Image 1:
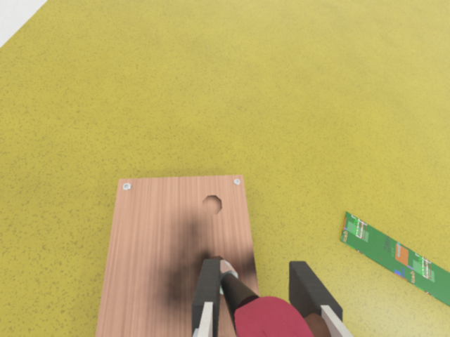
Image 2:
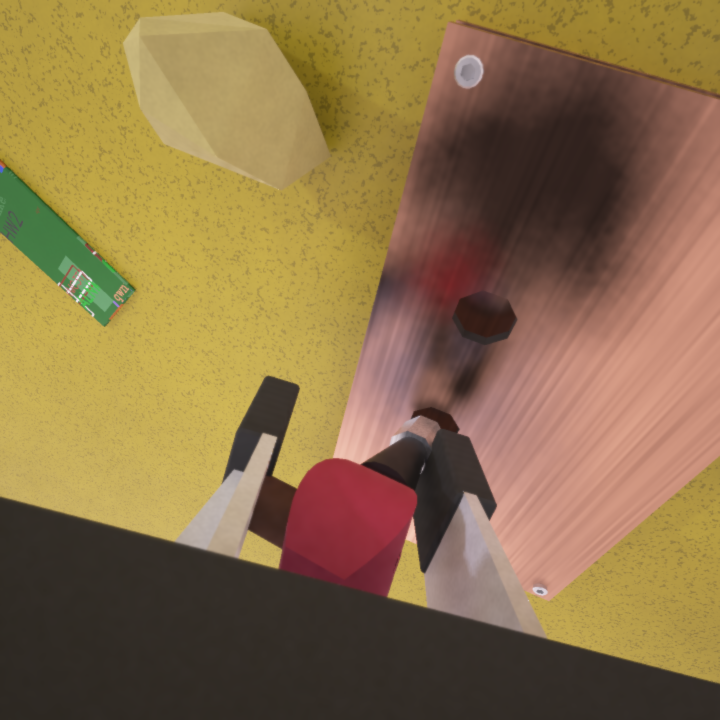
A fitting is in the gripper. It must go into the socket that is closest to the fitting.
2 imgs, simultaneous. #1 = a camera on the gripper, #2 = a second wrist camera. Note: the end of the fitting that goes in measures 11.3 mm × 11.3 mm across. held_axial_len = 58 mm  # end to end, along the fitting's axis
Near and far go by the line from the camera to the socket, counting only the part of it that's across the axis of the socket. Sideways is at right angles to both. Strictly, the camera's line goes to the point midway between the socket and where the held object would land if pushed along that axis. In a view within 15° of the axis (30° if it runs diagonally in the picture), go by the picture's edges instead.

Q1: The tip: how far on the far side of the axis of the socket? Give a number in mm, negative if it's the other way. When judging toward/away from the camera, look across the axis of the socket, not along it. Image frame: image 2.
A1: -0.2

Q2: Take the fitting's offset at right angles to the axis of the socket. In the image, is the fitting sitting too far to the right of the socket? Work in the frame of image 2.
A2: No

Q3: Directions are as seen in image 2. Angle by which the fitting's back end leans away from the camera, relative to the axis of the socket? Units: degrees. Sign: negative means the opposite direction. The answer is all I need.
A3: -19

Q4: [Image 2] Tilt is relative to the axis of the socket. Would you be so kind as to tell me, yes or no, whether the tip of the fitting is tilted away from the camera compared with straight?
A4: Yes

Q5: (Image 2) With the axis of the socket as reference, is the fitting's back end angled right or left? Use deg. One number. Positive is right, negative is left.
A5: -10

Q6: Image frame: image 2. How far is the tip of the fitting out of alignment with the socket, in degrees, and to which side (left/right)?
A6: 10 degrees, right
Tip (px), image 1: (220, 270)
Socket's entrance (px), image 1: (216, 268)
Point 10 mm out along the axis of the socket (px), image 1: (218, 273)
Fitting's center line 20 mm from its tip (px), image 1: (236, 296)
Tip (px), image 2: (423, 436)
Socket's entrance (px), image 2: (433, 426)
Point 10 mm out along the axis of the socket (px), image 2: (425, 453)
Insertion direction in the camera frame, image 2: [0.32, -0.57, 0.76]
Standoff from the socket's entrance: 4.8 mm
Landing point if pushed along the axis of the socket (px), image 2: (427, 423)
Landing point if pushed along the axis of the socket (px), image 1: (219, 268)
